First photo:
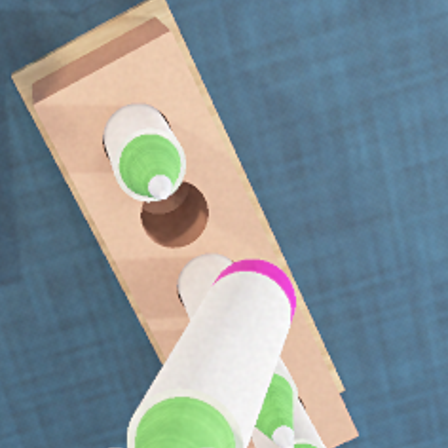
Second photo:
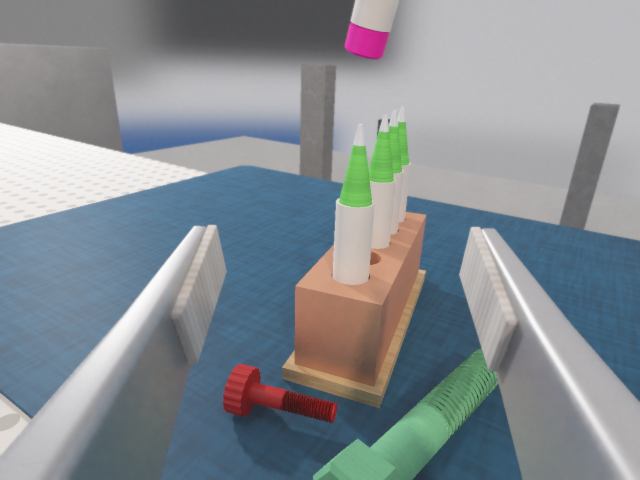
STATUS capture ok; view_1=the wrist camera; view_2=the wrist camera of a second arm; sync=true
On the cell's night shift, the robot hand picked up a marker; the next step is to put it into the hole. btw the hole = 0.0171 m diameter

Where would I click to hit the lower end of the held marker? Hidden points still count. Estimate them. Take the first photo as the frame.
[253, 299]
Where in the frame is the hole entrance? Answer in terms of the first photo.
[174, 214]
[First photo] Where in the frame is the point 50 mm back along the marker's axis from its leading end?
[211, 388]
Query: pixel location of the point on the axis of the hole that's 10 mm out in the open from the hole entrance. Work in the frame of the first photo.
[179, 223]
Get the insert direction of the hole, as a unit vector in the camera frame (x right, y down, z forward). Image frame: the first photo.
[-0.08, -0.42, 0.90]
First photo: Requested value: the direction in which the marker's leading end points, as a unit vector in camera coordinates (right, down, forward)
[0.21, -0.40, 0.89]
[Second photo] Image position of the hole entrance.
[363, 257]
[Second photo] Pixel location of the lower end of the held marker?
[363, 53]
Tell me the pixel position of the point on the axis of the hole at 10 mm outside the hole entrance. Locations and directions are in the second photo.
[365, 238]
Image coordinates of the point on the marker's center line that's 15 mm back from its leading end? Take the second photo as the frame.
[373, 13]
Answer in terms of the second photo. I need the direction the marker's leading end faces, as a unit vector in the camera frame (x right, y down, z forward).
[-0.21, 0.79, 0.57]
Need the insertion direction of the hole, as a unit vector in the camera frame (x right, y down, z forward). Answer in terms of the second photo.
[-0.03, 0.92, 0.39]
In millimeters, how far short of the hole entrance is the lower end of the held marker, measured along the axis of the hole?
90 mm
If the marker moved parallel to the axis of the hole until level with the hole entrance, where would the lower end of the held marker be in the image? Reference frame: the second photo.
[350, 256]
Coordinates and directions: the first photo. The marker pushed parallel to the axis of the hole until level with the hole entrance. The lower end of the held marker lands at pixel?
[194, 197]
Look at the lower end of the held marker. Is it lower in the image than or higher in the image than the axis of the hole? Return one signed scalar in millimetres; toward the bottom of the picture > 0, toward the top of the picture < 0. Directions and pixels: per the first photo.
-4
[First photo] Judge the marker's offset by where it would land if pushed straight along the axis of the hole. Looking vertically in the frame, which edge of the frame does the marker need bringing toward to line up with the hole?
The bottom edge
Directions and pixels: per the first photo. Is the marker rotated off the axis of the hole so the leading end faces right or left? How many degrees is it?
Right, 17°
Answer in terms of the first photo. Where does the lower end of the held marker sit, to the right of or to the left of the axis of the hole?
Right
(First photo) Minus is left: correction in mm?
-5 mm
